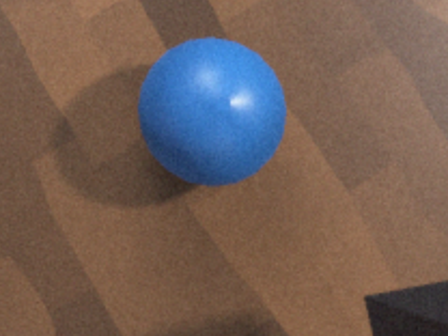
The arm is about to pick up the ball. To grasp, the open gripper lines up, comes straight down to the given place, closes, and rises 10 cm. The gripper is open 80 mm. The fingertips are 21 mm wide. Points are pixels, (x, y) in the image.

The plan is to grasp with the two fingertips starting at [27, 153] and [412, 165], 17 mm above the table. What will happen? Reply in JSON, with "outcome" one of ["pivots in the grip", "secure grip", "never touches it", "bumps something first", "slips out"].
{"outcome": "secure grip"}
